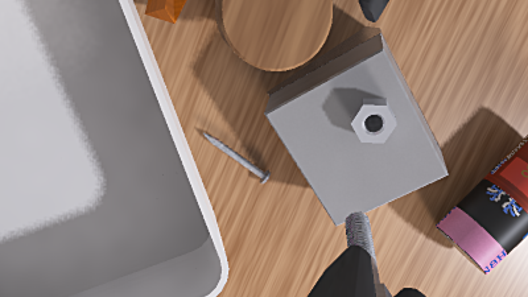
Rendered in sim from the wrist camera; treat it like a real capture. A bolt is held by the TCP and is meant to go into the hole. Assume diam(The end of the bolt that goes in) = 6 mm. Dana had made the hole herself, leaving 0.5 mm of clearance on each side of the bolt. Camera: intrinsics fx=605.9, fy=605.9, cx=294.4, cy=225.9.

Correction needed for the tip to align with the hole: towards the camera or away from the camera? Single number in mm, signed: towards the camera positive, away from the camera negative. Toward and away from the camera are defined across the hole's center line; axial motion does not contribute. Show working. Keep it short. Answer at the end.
Tip at x=357, y=221, hole at x=373, y=124
Gap along the axis ≈ 87.0 mm
Pushed straight in, it lands at x=355, y=100
Its miss has a component of 25.4 px towards the camera
Scale that way ≈ 2.62 px/mm
Offset = 25.4 / 2.62 = 9.7 mm
=> -9.7
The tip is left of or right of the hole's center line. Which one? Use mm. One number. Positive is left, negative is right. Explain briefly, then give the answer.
Tip at x=357, y=221, hole at x=373, y=124
Gap along the axis ≈ 87.0 mm
Pushed straight in, it lands at x=355, y=100
Its miss has a component of 17.4 px left
Scale that way ≈ 2.76 px/mm
Offset = 17.4 / 2.76 = 6.3 mm
=> 6.3
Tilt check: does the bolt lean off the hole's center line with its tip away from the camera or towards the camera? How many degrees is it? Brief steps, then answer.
If it were straight, the bolt would be seen about 30° from end-on
It's seen about 34° from end-on
Its rear end leans 34 - 30 = 4° away from the camera, so its tip points towards the camera
=> 4 degrees towards
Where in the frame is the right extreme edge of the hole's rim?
x=383, y=123
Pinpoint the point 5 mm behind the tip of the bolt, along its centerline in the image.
x=358, y=233
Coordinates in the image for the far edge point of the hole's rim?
x=374, y=133
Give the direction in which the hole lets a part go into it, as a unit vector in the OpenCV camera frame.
[0.08, -0.51, 0.86]
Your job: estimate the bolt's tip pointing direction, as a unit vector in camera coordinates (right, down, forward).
[0.01, -0.55, 0.83]
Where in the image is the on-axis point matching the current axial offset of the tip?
x=385, y=254
